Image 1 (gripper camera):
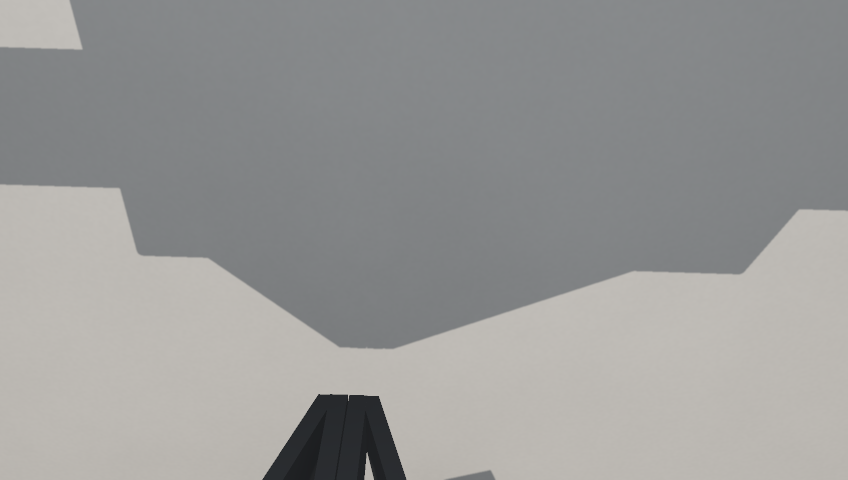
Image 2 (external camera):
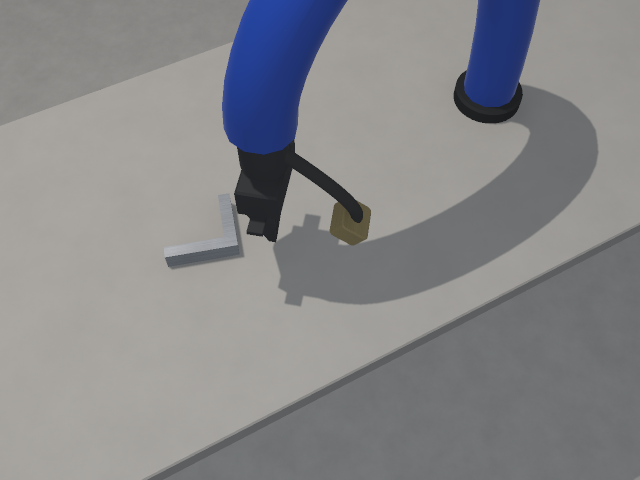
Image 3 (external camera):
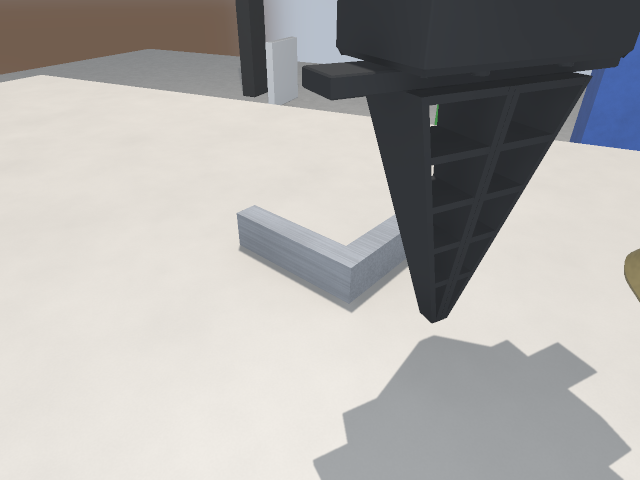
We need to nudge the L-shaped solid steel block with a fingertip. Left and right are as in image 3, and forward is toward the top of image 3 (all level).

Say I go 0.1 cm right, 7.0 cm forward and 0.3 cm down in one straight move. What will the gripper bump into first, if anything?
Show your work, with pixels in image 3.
Path of the gripper's tip: (433, 315) to (407, 239)
Height above the table: 1.3 cm to 1.0 cm
After 5.4 cm, a finger hits the L-shaped solid steel block at (397, 234).
Answer: The L-shaped solid steel block
